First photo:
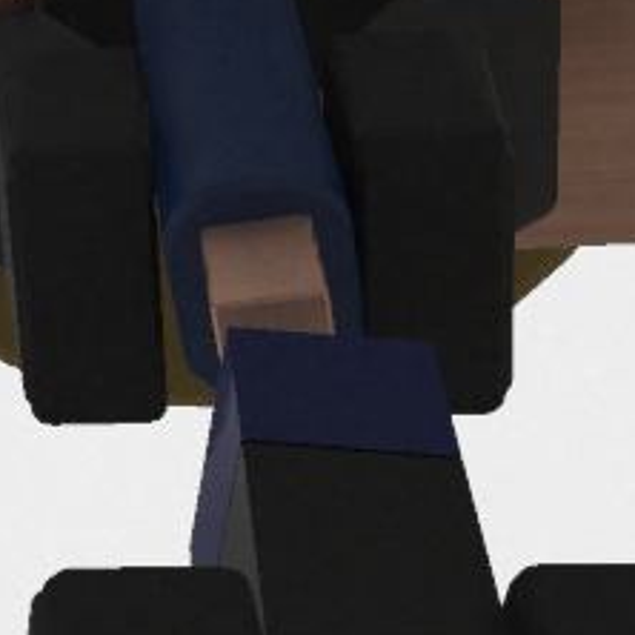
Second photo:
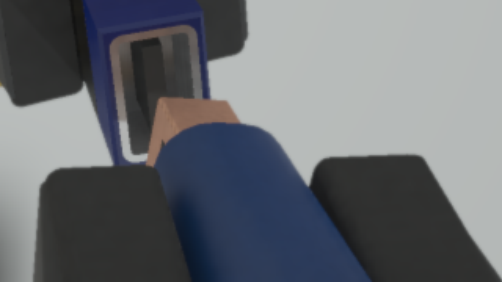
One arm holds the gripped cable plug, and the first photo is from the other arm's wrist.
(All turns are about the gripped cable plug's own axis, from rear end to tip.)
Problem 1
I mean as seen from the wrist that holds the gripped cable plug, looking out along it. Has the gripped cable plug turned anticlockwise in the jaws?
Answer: No
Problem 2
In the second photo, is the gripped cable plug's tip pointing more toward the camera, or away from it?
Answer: Away
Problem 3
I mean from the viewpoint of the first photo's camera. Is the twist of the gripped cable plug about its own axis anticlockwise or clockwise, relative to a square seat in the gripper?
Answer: Anticlockwise
